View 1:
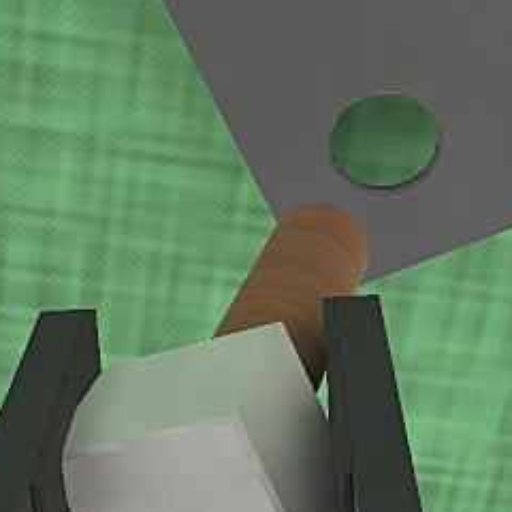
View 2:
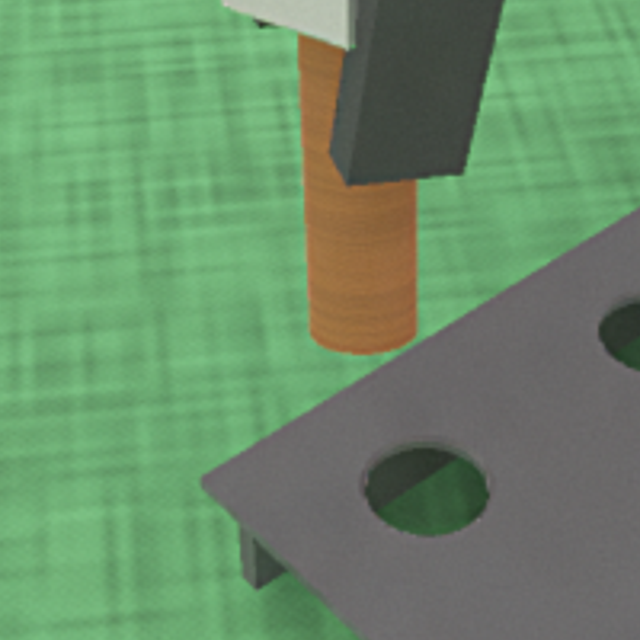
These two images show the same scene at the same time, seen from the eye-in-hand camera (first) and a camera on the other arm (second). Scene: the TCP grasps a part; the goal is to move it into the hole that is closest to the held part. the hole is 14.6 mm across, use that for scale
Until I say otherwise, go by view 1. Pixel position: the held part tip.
(320, 247)
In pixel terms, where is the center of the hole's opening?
(384, 144)
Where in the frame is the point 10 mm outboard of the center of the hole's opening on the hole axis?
(392, 181)
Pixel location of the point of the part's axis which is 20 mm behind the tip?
(278, 336)
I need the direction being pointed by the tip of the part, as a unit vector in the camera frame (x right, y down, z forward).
[0.26, -0.34, 0.90]
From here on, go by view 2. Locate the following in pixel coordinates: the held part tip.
(363, 328)
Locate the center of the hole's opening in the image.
(427, 484)
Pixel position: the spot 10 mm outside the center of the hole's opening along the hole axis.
(430, 425)
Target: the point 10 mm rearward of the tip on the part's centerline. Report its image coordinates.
(361, 246)
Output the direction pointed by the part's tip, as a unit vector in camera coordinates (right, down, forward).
[0.03, 0.85, 0.52]
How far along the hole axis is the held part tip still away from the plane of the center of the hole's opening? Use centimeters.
1.76 cm
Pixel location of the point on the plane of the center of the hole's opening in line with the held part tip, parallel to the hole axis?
(362, 436)
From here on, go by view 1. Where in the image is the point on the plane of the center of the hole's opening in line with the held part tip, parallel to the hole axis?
(314, 177)
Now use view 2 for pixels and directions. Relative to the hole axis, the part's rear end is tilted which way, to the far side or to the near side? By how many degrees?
16° to the far side
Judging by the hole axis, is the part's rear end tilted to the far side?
Yes
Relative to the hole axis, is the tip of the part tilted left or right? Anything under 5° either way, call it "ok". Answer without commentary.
ok
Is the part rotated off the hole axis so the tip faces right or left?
Right
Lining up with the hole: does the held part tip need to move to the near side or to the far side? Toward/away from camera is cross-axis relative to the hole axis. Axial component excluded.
Near side
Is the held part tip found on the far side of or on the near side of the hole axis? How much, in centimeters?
0.72 cm to the far side
